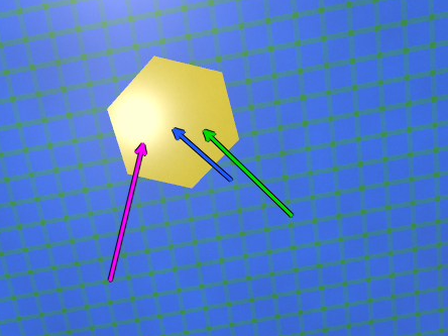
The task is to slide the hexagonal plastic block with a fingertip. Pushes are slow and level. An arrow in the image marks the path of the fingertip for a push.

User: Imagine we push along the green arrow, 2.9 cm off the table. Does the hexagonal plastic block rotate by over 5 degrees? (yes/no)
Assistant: yes
